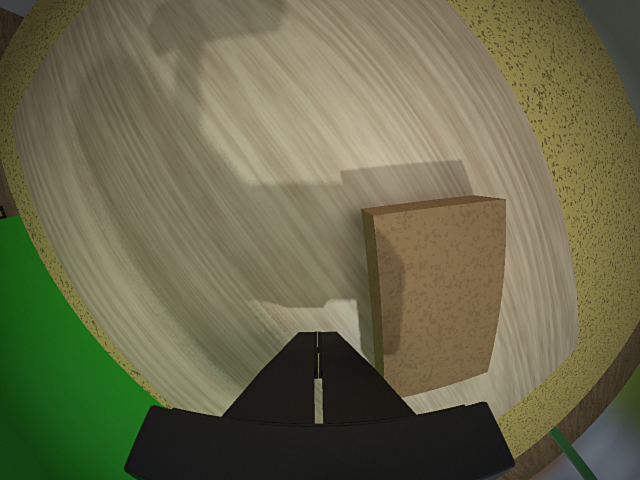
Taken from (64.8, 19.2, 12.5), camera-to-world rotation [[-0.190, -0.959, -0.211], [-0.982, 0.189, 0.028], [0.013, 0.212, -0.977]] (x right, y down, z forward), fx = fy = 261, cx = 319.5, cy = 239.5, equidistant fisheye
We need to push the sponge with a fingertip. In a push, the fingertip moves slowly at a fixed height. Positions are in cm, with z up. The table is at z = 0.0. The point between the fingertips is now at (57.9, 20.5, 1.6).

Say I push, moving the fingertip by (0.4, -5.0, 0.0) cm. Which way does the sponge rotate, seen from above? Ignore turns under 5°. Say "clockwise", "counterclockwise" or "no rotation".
no rotation

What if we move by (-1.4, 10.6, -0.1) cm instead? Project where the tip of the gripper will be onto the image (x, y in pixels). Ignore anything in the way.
(156, 366)

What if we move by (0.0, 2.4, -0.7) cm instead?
(272, 334)
